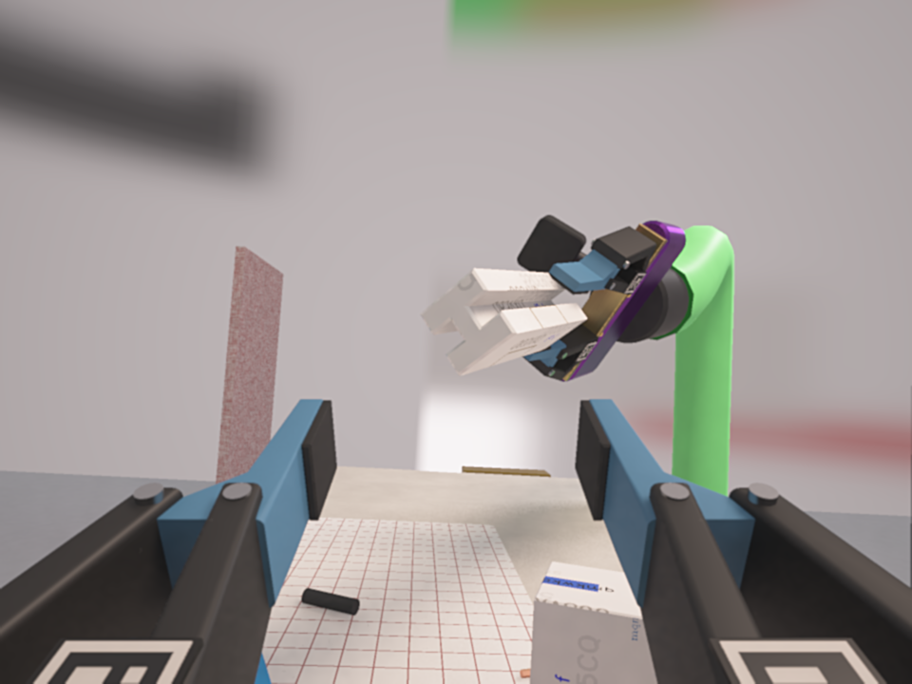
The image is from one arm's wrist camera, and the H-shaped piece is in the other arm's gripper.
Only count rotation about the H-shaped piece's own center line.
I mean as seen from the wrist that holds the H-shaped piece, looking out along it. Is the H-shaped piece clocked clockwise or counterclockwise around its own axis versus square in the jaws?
counterclockwise
